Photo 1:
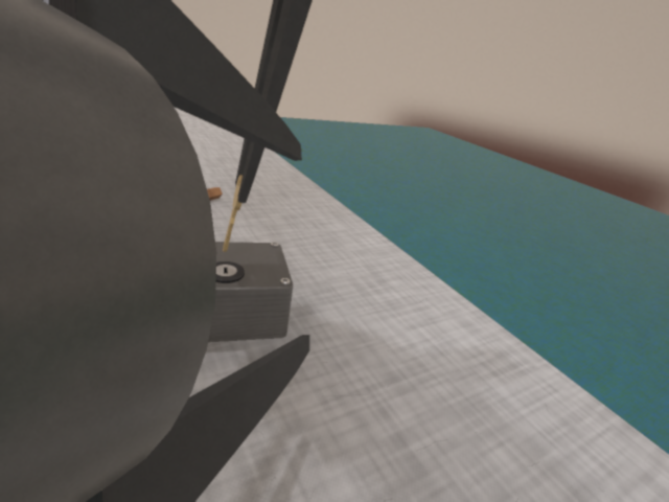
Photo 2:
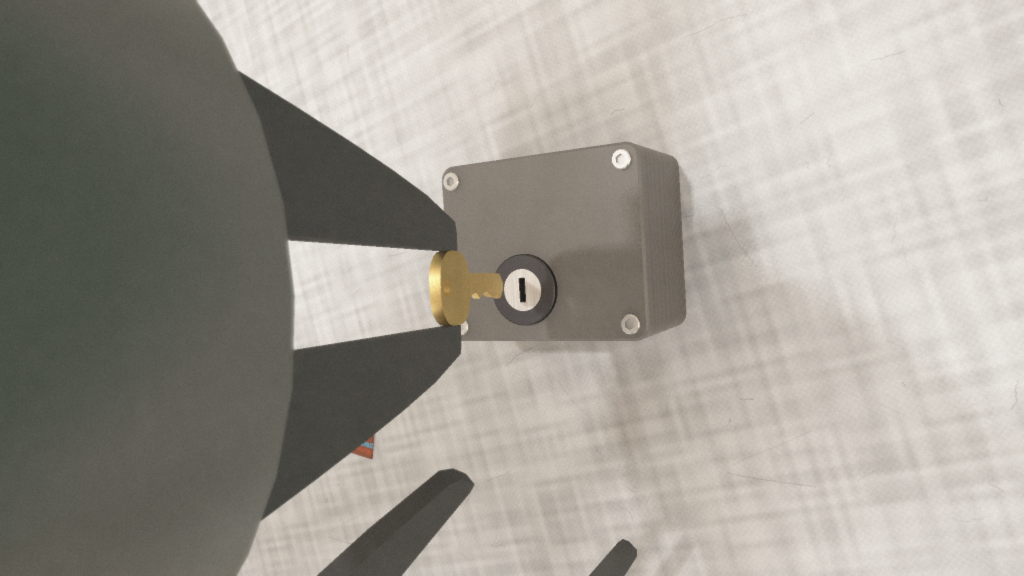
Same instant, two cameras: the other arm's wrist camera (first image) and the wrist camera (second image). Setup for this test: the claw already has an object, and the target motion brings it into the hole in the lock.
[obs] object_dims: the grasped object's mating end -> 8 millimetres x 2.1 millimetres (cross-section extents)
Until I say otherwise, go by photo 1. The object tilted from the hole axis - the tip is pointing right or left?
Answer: left

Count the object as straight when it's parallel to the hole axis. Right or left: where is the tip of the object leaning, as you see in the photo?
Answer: left

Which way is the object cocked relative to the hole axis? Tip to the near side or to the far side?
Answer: near side

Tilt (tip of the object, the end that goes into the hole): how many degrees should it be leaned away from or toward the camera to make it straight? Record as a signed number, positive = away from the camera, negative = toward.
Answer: 2.7°

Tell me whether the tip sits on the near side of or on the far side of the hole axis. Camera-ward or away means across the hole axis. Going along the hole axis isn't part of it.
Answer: far side

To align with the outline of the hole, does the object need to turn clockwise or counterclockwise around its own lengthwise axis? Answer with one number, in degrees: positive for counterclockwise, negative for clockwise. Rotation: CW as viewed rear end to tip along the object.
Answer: 0.3

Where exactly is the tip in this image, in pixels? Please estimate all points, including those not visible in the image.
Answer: (224, 250)

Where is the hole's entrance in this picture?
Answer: (225, 270)

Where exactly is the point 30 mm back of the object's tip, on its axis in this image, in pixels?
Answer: (235, 207)

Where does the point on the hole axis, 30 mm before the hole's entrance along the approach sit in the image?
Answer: (227, 228)

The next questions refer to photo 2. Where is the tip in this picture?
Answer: (499, 286)

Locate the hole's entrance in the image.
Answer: (522, 290)

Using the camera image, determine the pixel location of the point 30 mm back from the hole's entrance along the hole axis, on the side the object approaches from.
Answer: (474, 296)

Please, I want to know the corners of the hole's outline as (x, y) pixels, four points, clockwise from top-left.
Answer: (518, 277), (524, 277), (526, 302), (520, 302)

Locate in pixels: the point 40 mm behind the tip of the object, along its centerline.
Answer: (449, 288)

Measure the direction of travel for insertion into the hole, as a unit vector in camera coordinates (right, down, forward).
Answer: [0.48, -0.08, 0.87]

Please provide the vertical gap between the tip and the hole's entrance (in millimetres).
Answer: 13.1 mm

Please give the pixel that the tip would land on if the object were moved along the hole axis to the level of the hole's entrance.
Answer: (519, 283)

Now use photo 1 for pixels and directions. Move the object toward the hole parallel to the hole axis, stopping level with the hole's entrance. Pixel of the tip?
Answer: (223, 268)

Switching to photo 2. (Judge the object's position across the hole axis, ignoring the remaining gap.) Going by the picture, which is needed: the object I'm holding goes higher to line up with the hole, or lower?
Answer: lower

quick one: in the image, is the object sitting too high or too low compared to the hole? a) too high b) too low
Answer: a
